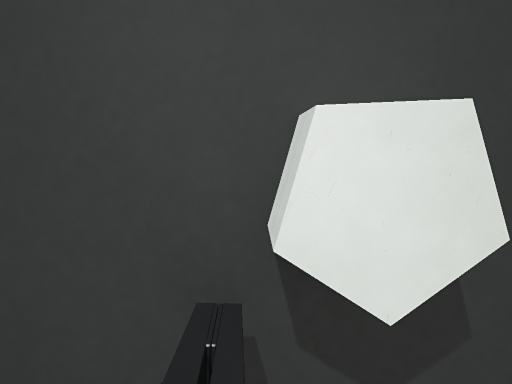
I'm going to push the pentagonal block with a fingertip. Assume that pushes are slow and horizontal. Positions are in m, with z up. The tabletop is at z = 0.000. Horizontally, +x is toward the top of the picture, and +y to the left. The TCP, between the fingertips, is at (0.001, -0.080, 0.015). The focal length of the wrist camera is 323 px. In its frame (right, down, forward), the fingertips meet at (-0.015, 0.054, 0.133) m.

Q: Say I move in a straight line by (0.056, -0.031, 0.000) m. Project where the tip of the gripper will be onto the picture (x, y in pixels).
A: (296, 186)

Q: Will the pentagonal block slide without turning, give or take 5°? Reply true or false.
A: false
